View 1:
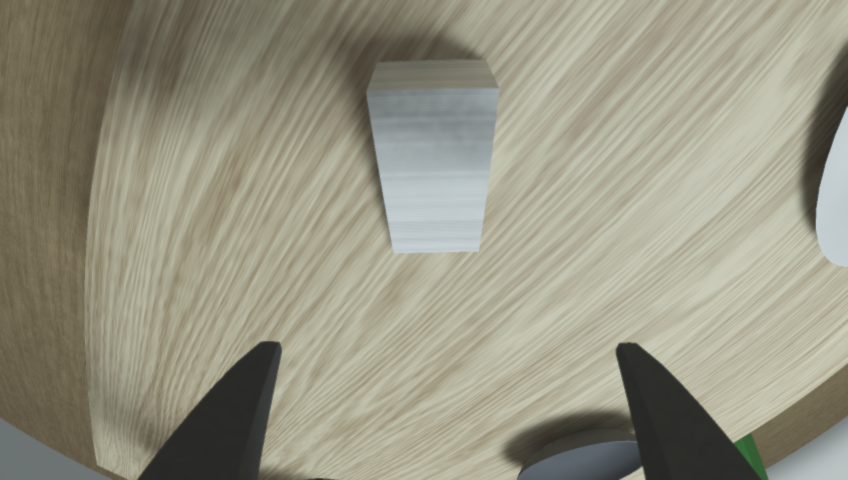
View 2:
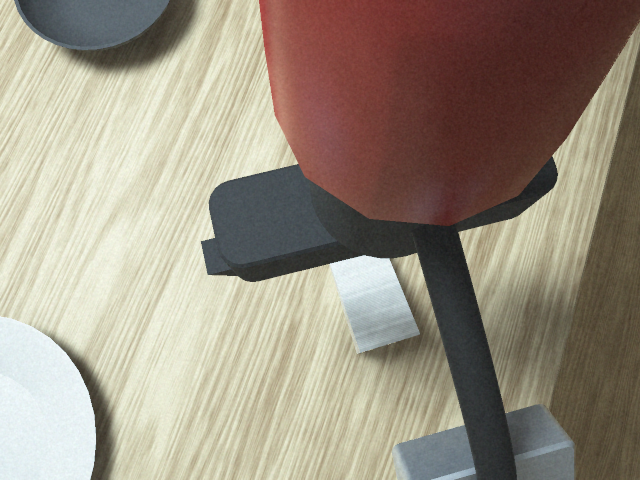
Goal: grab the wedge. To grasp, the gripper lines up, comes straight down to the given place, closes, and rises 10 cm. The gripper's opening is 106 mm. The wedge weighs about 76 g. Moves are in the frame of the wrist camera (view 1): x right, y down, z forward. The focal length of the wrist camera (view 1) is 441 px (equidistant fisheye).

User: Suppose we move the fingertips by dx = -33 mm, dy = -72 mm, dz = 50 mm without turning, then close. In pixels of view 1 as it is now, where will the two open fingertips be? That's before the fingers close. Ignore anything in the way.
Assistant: [246, 149] and [492, 148]

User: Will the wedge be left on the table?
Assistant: No

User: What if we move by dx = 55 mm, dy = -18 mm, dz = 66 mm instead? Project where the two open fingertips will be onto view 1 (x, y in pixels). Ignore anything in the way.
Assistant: [449, 272] and [661, 272]

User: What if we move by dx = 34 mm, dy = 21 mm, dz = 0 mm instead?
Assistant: [391, 413] and [694, 395]

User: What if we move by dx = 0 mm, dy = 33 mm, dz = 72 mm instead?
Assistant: [331, 377] and [550, 378]

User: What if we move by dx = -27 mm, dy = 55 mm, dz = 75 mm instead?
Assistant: [284, 414] and [495, 420]
